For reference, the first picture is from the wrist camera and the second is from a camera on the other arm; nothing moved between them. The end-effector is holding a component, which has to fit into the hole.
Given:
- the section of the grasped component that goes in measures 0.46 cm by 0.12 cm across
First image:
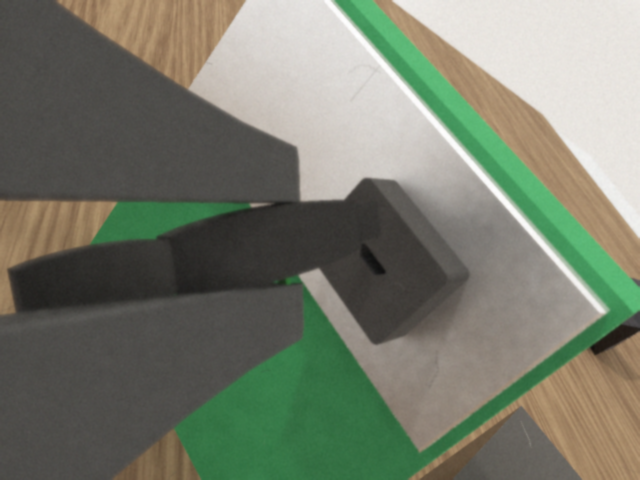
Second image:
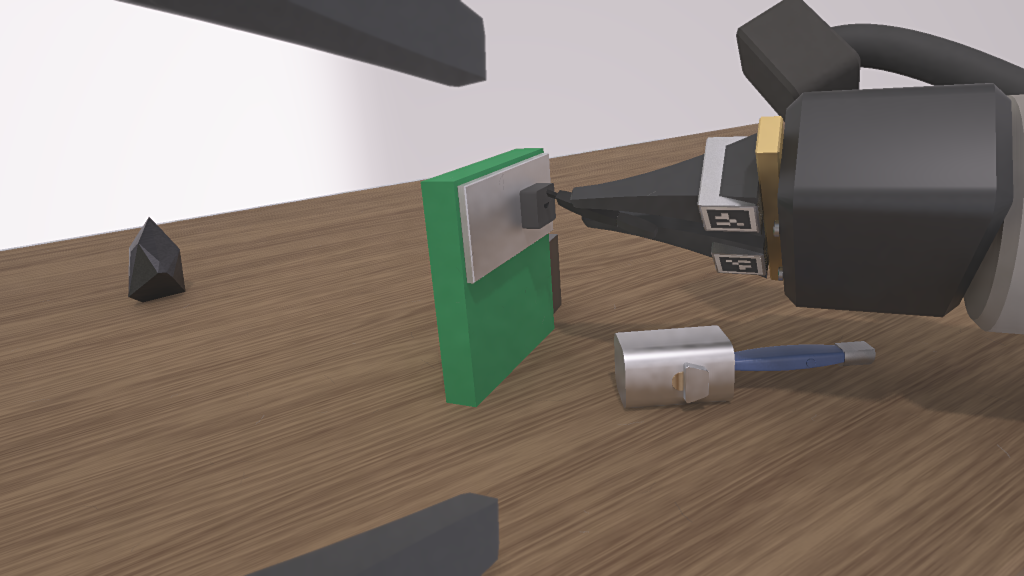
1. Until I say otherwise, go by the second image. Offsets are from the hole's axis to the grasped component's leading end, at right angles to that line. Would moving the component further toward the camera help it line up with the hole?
No

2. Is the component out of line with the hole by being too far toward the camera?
Yes

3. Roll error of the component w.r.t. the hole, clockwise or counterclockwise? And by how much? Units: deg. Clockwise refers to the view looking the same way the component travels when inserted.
40° clockwise

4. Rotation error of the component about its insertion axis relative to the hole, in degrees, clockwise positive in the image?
+40

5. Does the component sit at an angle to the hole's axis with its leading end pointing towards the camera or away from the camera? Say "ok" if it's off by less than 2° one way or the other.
ok

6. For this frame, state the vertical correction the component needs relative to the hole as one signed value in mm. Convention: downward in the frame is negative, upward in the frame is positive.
-4.5 mm

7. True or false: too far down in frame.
False

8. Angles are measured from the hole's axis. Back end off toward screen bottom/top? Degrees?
Toward screen bottom, 18°

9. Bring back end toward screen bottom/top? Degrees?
Toward screen top, 18°

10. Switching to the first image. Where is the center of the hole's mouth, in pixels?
(370, 261)

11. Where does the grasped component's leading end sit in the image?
(376, 218)

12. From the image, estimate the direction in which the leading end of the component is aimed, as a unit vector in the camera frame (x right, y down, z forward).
[0.78, -0.18, 0.60]

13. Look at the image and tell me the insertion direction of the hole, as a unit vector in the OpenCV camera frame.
[0.59, -0.03, 0.81]

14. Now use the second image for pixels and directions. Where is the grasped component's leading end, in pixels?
(547, 193)

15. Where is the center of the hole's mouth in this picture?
(546, 205)

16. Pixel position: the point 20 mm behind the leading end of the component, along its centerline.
(596, 211)

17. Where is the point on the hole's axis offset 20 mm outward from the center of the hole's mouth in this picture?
(597, 206)

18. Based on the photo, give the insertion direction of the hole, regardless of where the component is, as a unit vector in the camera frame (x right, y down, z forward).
[-0.91, -0.07, 0.42]

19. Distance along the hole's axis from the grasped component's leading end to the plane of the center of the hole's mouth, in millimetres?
2.0 mm

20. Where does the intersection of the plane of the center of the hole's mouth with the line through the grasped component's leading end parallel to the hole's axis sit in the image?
(542, 193)

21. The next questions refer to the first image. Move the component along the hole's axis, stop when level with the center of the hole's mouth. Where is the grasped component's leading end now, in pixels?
(384, 218)
